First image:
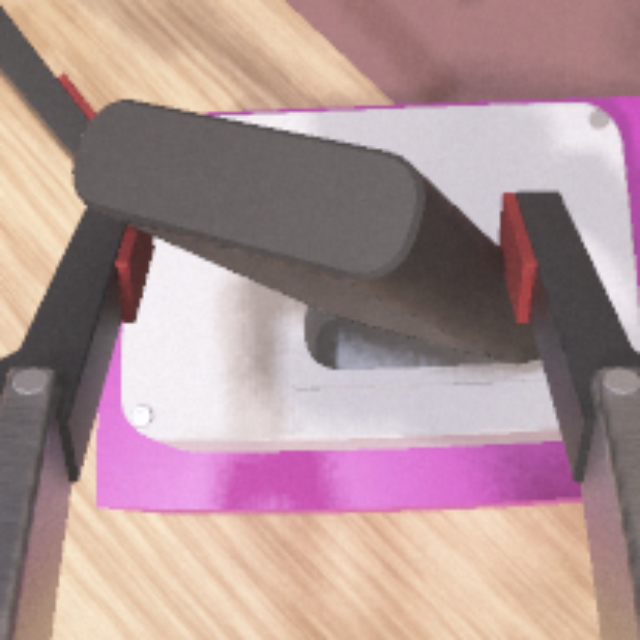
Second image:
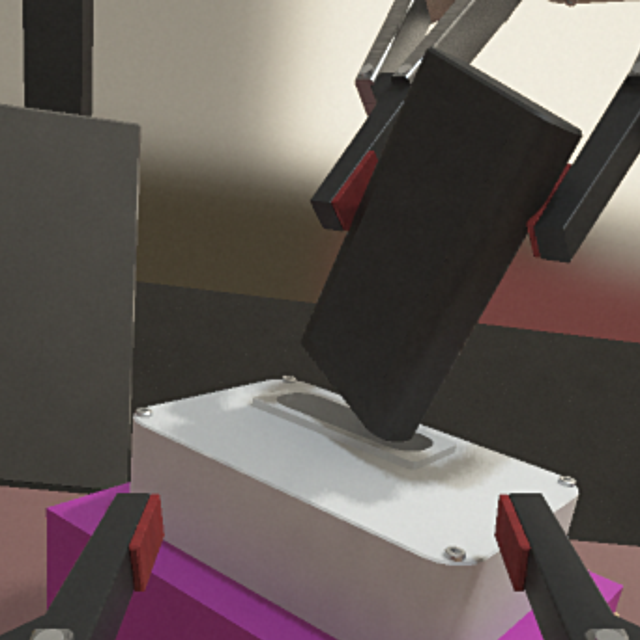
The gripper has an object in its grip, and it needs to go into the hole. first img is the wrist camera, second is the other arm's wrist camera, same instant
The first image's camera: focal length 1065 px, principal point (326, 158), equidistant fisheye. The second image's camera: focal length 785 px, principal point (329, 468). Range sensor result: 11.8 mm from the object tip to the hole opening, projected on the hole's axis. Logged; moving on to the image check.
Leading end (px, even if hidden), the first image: (429, 300)
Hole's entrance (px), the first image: (431, 325)
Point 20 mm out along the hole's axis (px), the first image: (434, 307)
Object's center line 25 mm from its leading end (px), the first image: (392, 278)
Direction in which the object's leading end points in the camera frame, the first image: [0.38, 0.29, 0.88]
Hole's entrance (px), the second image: (352, 420)
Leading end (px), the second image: (353, 387)
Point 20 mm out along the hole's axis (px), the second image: (361, 360)
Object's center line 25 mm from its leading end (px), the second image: (386, 320)
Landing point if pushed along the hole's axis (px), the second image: (347, 422)
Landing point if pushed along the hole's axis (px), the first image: (428, 311)

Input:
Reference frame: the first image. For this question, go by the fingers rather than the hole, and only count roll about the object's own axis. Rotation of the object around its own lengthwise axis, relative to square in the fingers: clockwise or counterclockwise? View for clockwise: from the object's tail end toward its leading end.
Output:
Clockwise

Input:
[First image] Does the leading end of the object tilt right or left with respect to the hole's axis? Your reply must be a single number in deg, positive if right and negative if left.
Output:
18

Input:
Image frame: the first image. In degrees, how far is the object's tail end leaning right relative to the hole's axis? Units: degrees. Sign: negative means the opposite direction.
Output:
-18

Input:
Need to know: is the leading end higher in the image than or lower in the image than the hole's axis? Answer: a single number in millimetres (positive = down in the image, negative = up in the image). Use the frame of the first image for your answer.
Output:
-3.2

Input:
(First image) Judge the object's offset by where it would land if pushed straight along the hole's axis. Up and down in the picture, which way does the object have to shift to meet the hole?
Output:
Down

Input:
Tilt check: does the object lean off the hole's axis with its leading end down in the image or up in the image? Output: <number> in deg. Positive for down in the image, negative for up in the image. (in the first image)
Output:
-1

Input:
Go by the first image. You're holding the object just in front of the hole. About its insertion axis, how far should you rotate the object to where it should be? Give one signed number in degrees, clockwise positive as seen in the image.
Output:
-20°

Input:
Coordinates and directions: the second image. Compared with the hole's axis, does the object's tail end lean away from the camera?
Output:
No

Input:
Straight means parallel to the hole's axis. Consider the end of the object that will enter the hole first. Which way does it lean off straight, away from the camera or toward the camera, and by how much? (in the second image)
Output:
Away from the camera, 10°

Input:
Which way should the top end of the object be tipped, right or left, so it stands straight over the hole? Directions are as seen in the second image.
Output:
It should be tipped left.

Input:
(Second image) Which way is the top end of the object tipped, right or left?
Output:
It's tipped right.
